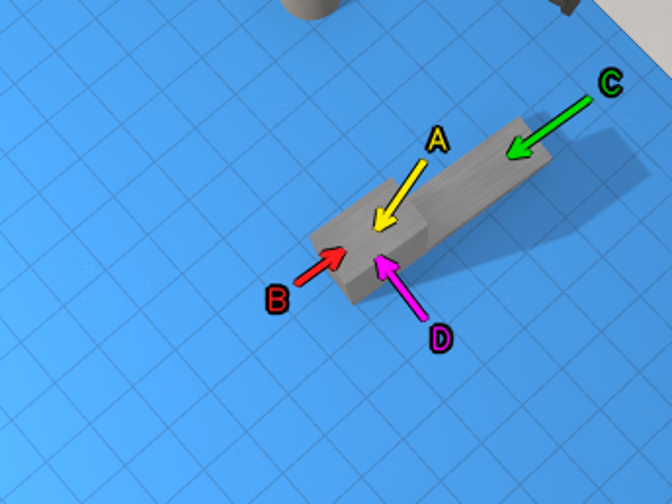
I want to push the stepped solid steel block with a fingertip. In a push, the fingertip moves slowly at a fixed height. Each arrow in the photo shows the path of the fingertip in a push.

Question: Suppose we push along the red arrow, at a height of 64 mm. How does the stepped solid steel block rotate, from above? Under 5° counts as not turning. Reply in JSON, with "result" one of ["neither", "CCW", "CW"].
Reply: {"result": "neither"}
